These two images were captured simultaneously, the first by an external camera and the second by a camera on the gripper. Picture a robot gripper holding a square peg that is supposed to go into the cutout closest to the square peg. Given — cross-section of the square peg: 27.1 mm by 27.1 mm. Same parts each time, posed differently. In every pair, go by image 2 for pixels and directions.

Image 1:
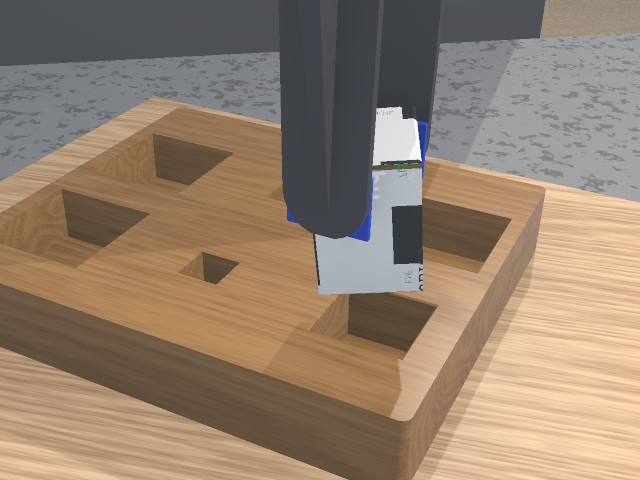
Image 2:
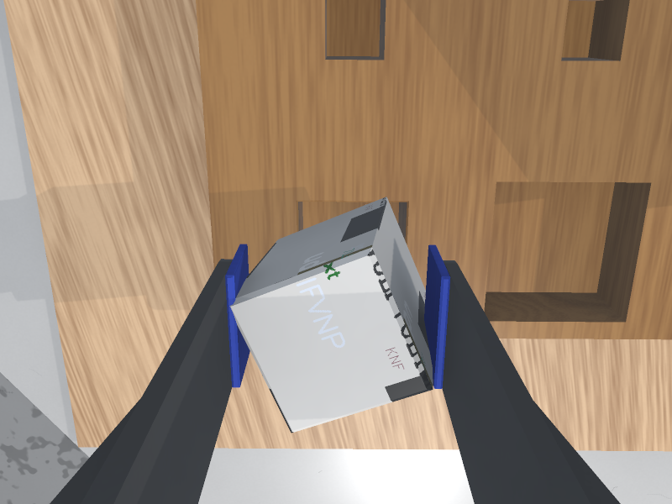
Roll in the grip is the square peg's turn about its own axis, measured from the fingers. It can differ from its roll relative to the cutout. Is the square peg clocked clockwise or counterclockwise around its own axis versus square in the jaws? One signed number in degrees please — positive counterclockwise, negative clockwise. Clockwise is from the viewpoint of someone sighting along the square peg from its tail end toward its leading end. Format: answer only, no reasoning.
24
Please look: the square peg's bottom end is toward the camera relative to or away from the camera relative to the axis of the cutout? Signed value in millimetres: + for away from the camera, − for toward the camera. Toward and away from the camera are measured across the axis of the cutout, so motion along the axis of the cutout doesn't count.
-2.2

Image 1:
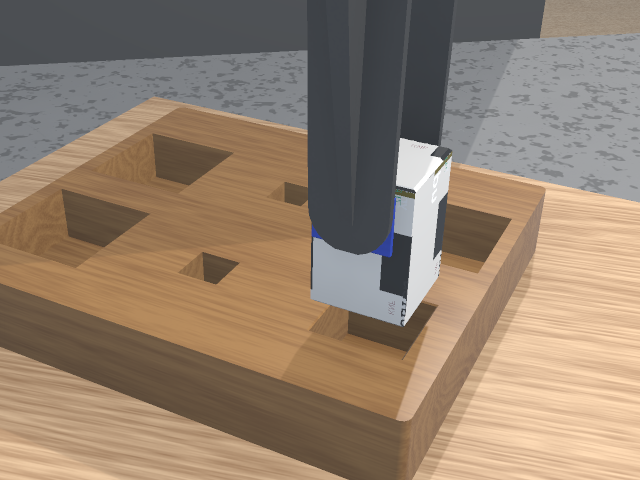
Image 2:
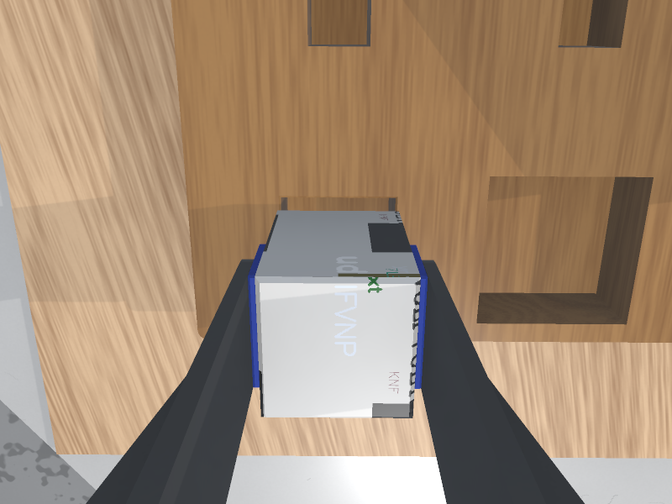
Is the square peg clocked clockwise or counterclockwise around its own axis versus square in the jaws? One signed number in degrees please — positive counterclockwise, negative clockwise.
0
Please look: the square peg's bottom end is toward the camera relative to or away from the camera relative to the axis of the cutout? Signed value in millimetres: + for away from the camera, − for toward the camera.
0.0
